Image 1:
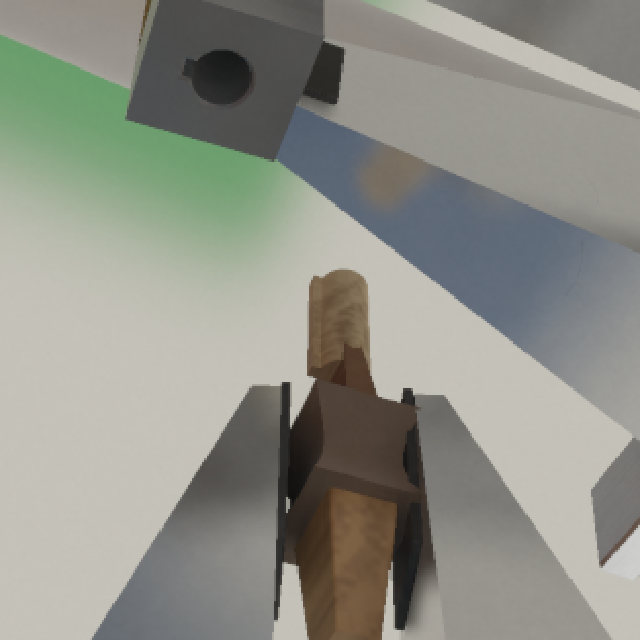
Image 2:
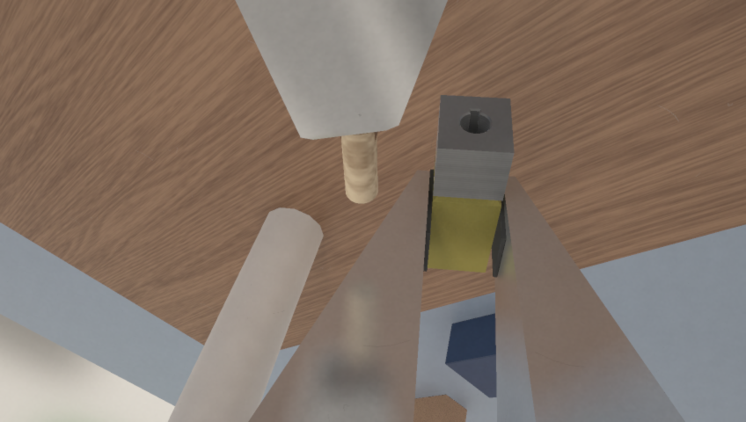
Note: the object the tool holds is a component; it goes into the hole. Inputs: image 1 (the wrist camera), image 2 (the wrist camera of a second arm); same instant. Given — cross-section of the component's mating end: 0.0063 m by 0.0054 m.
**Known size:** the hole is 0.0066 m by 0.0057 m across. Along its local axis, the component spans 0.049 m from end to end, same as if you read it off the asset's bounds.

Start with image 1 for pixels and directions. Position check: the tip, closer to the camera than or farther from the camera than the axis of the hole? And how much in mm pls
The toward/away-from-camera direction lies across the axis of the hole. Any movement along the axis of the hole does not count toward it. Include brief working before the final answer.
Image 1: tip at x=342, y=288, hole at x=221, y=79
Image 2: tip at x=361, y=192, hole at x=475, y=122
Let g be the gap along the axis, d the offset away from image 1's camera, and s the offset to the right in image 1
s ≈ 12.4 mm
In image 1 it looks 20.4 mm out along the axis: 0.48 g + 0.87 d - 0.09 s = 20.4
In image 2 it looks -13.8 mm out along the axis: 0.76 g - 0.27 d - 0.59 s = -13.8
Solving: g = 0.2 mm, d = 24.6 mm
Answer: farther, 24.6 mm

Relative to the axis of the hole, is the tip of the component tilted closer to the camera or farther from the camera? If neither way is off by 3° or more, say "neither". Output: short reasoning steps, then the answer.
If it were straight, the component would be seen about 37° from end-on
It's seen about 37° from end-on
Its rear end leans 37 - 37 = 0°
Answer: neither

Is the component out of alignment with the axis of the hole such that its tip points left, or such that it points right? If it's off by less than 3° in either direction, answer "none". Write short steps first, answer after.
Tip at x=342, y=288
30 mm back along its center line: x=344, y=488
If it were straight, that would be at x=349, y=491
The difference has a component of 5.6 px left
At about 11.14 px/mm, that's 5.6 / 11.14 = 0.5 mm
Its rear end leans asin(0.5 / 30) = 1° that way, so its tip points right
Answer: none
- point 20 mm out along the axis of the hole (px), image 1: x=211, y=199
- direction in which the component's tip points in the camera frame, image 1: [0.11, -0.72, 0.69]
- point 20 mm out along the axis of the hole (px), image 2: x=490, y=27
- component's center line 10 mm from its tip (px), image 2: x=359, y=148
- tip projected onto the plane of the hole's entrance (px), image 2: x=361, y=193
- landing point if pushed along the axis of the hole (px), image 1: x=342, y=287

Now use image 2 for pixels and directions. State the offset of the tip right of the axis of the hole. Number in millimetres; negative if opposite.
-19.4

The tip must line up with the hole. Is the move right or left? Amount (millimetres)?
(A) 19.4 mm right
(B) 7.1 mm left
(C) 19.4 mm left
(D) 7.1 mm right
A
